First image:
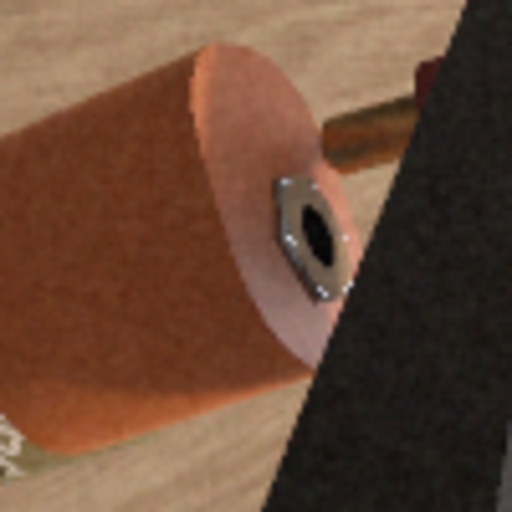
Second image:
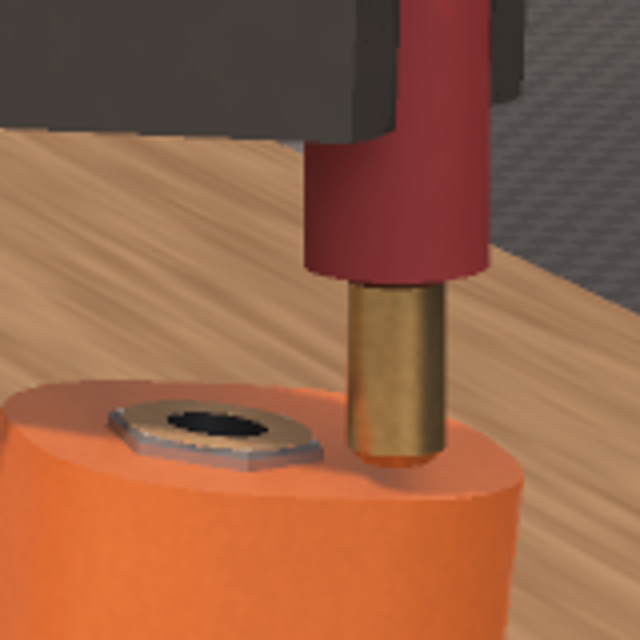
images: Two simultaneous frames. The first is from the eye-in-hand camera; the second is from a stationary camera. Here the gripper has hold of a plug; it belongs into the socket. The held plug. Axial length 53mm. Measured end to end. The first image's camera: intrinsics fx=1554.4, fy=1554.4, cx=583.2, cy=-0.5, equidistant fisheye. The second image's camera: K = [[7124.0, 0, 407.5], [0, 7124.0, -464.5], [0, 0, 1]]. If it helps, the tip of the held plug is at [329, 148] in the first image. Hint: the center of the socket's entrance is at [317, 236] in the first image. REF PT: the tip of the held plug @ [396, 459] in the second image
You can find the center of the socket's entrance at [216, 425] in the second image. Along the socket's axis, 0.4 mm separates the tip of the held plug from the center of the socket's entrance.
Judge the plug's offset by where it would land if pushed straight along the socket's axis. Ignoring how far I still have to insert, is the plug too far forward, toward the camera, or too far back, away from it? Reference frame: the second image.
It's too far forward.

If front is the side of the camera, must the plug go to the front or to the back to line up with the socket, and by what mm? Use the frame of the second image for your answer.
To the back, 5 mm.

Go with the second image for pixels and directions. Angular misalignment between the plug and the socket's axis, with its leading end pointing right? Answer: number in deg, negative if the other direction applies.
6

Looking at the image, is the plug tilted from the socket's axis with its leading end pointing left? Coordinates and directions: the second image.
no

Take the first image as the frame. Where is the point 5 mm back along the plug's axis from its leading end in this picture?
[378, 135]

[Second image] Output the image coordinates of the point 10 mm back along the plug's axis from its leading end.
[396, 282]

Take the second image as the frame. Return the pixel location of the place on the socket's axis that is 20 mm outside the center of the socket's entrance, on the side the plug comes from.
[256, 75]

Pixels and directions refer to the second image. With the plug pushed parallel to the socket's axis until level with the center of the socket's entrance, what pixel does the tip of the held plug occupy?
[395, 466]

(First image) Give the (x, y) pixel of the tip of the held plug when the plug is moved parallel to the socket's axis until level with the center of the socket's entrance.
[326, 150]
